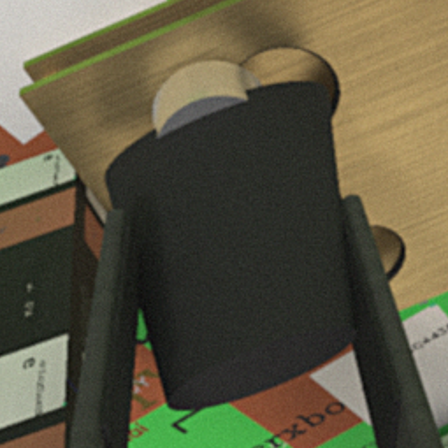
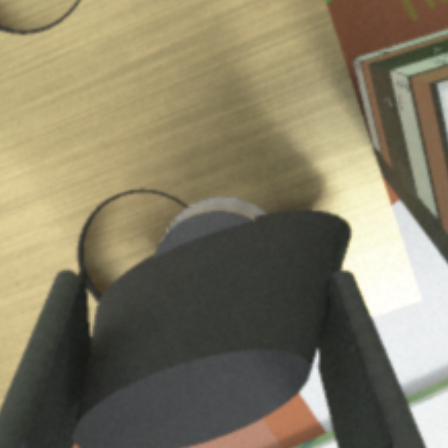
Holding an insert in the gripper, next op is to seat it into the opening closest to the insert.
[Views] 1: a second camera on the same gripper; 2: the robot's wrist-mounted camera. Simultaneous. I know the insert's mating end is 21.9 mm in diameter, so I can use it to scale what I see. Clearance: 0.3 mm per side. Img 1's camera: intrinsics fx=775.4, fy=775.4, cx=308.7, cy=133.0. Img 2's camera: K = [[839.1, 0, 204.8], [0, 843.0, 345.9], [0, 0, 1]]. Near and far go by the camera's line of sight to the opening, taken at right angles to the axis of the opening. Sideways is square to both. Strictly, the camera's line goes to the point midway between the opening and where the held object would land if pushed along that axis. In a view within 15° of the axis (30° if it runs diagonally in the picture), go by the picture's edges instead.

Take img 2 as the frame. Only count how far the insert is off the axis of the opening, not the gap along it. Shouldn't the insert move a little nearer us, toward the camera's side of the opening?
No

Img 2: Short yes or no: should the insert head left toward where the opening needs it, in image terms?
Yes

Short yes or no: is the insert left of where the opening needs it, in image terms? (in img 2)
No

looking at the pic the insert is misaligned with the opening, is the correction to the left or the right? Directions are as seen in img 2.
to the left
